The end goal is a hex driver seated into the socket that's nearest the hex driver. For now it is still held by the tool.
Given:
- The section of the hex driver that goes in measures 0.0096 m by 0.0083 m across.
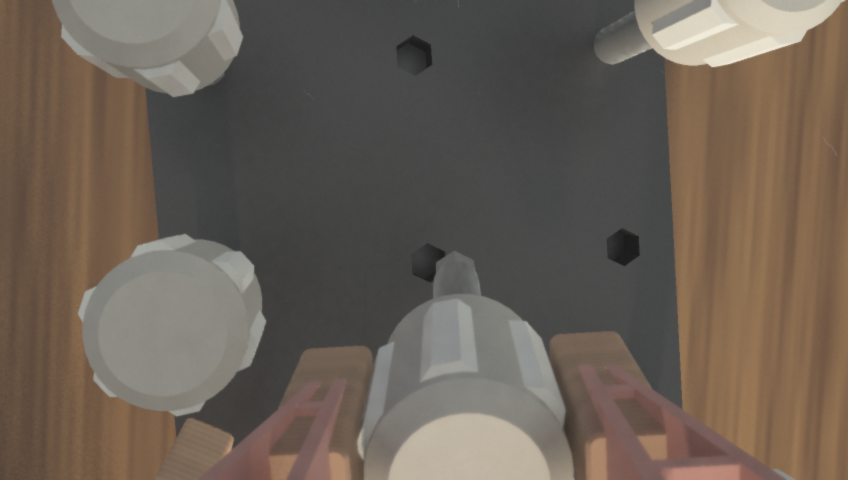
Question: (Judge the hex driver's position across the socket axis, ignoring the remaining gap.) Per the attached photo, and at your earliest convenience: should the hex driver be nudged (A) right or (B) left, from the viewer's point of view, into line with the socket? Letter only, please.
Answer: B
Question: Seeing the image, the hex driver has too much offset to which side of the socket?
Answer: The right
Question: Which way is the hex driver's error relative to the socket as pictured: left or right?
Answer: Right
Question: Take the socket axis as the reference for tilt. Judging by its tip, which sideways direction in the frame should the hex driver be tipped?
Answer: Left
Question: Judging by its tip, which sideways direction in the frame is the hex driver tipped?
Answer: Right
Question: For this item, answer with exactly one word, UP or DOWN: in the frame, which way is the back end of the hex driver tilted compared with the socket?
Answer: DOWN
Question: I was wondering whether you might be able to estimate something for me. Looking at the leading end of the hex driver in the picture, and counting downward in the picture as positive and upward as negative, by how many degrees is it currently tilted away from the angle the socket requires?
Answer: -9.9°
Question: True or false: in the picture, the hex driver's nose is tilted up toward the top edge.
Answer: True
